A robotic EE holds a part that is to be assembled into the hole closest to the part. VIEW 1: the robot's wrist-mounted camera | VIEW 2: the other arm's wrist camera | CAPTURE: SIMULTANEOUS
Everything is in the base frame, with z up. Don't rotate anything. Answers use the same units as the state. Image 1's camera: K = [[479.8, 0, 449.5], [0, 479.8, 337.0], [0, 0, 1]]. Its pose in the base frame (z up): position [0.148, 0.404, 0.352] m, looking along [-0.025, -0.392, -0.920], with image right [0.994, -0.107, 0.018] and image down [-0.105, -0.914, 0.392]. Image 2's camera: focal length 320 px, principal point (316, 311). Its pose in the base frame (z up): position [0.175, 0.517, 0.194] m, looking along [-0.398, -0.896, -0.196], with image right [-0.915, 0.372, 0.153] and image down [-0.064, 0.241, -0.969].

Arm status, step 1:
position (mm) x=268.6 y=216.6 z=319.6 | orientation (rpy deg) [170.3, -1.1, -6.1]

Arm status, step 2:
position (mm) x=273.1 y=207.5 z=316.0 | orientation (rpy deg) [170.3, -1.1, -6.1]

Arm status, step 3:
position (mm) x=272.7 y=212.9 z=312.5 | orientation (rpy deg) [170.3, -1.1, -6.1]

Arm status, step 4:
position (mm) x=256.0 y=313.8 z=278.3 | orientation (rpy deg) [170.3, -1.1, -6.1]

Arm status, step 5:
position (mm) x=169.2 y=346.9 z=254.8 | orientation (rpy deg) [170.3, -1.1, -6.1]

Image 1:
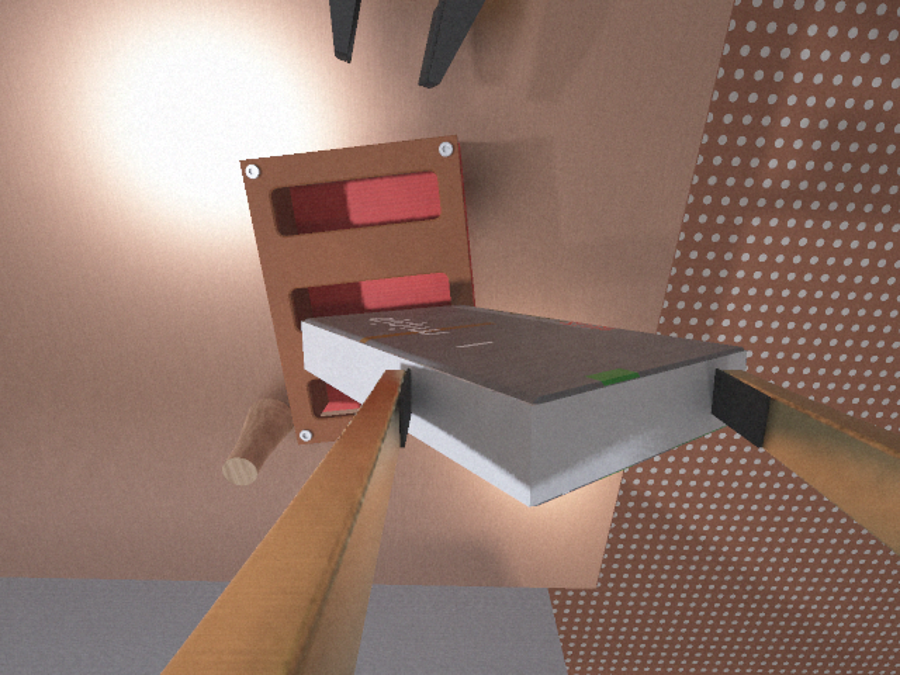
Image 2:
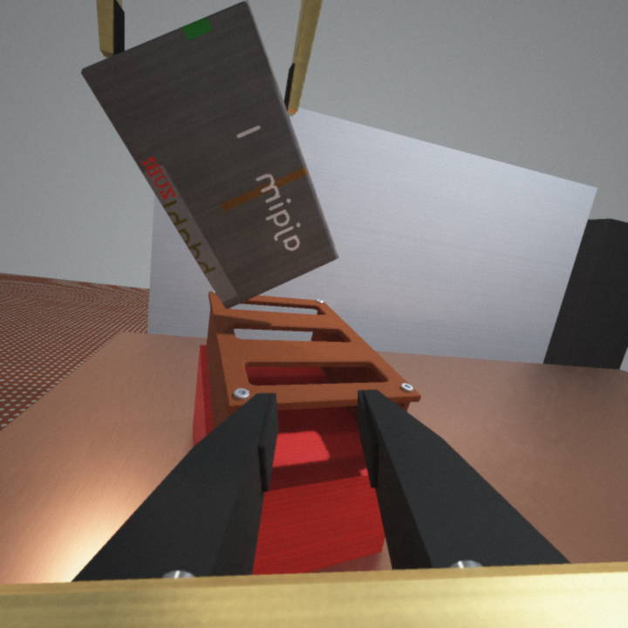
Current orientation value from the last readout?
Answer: [170.3, -1.1, -6.1]

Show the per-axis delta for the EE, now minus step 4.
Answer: x=-86.8 y=33.1 z=-23.5
